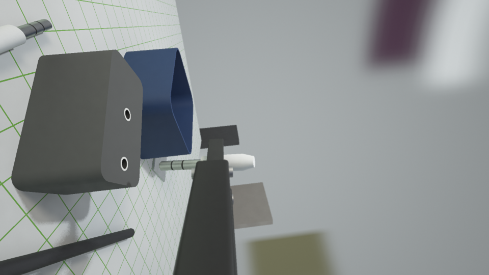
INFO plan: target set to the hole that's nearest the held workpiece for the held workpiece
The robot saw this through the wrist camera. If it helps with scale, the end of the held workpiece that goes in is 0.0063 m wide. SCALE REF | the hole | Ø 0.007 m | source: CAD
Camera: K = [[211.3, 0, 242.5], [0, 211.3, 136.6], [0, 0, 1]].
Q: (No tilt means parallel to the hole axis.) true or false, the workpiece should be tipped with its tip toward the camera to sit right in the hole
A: true
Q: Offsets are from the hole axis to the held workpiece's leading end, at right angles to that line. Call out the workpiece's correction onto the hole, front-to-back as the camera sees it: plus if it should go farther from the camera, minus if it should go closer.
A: +2.2 mm
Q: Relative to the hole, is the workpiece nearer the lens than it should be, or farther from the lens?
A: Nearer
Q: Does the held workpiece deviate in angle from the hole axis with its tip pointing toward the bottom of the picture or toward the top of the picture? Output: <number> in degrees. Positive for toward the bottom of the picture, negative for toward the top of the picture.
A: -3
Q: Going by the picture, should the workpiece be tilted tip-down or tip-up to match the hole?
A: tip-down
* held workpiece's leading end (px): (160, 165)
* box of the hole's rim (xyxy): [121, 158, 127, 168]
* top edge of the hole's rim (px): (124, 158)
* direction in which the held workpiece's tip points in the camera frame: [-0.98, 0.07, 0.19]
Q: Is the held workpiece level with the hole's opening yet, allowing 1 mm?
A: no
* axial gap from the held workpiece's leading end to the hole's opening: 24.4 mm
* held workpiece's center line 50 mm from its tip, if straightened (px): (235, 157)
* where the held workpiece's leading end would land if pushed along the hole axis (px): (123, 170)
